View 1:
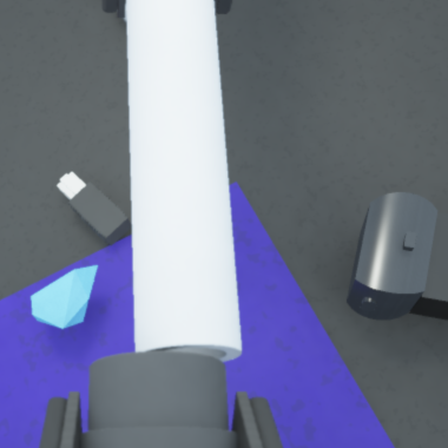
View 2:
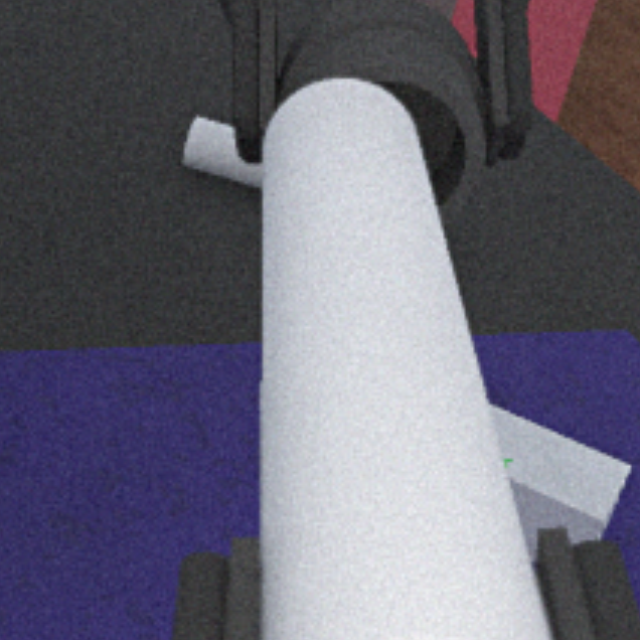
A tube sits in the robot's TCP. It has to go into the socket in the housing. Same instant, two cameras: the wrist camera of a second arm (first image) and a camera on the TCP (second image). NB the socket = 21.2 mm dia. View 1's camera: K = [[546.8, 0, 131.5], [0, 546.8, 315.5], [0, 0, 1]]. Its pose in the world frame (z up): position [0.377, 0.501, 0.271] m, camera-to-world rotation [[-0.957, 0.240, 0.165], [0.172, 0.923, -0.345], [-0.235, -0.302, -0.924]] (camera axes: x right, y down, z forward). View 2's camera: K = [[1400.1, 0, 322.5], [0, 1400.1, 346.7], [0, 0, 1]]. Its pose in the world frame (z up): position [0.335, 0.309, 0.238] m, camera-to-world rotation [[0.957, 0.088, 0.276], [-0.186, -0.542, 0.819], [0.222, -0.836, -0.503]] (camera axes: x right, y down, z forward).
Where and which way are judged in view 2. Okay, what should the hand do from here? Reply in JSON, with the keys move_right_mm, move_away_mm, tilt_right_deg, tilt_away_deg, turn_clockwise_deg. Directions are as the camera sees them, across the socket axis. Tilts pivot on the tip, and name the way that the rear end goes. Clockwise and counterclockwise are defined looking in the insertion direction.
{"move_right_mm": 5.9, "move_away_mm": 1.9, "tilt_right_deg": -1, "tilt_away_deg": 1, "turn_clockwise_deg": 0}
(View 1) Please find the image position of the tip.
[188, 356]
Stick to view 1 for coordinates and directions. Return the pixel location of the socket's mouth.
[157, 366]
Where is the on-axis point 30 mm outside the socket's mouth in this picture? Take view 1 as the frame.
[155, 228]
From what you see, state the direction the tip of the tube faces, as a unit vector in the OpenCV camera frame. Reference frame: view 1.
[0.02, 0.96, -0.28]
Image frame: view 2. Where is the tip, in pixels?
[340, 153]
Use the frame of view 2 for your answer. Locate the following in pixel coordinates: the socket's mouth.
[386, 157]
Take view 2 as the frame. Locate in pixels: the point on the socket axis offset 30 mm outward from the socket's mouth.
[399, 261]
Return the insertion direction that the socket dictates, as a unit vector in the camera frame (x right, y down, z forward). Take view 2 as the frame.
[-0.01, -0.51, 0.86]
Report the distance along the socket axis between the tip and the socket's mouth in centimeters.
0.2 cm
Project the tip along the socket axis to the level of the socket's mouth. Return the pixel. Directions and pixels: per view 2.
[340, 148]
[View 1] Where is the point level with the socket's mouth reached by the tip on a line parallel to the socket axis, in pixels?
[188, 365]
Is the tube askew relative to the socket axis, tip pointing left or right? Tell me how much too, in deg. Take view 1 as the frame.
Right, 1°
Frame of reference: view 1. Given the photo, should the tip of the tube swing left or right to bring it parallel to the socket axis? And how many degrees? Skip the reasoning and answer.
Left, 1°
